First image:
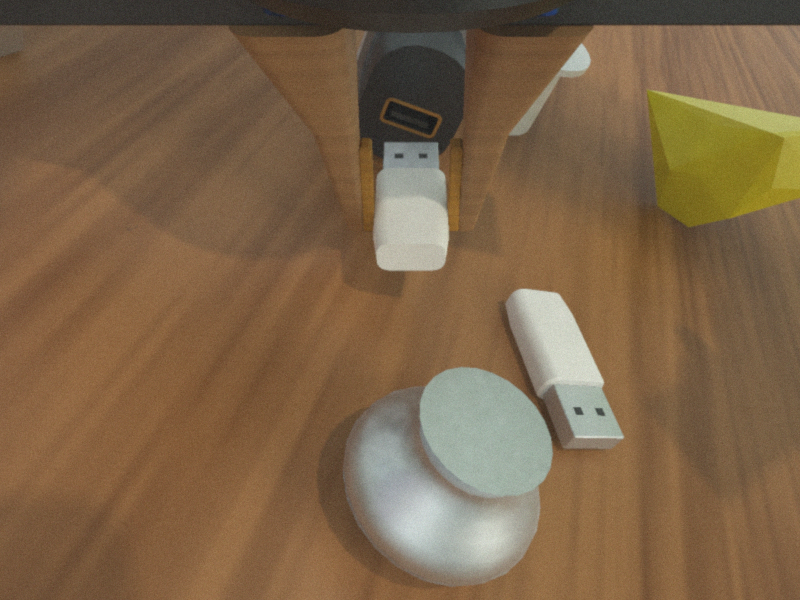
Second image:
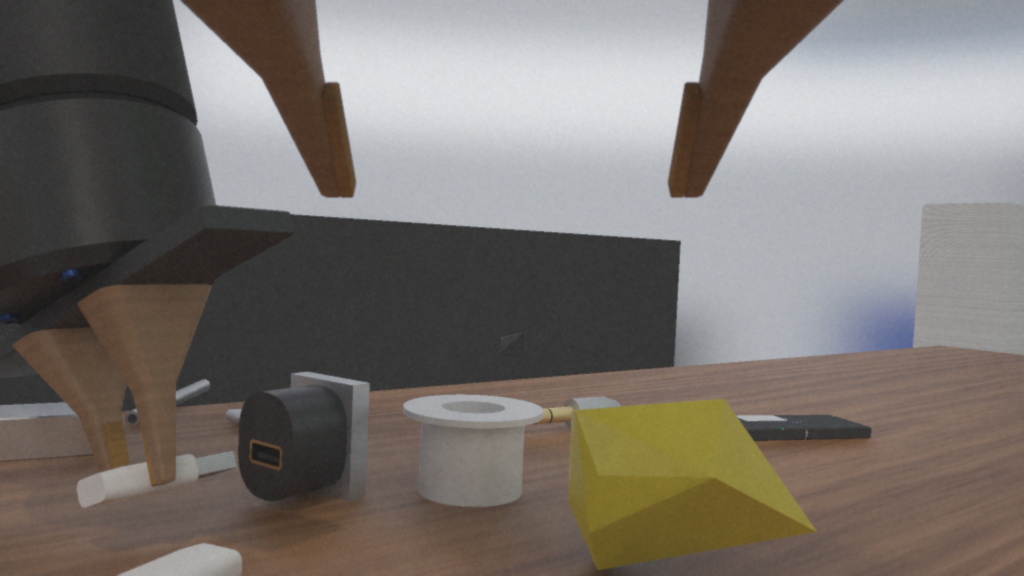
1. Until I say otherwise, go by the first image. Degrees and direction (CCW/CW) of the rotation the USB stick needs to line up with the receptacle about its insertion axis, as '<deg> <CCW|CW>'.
22 CW
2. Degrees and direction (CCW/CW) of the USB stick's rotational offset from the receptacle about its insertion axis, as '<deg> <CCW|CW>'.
22 CCW
